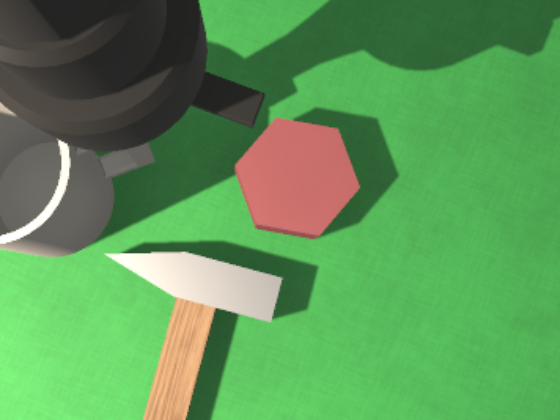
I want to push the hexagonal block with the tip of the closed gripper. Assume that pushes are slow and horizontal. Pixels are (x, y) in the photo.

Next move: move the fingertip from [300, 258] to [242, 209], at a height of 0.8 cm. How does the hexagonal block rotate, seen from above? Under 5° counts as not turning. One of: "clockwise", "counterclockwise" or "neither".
clockwise
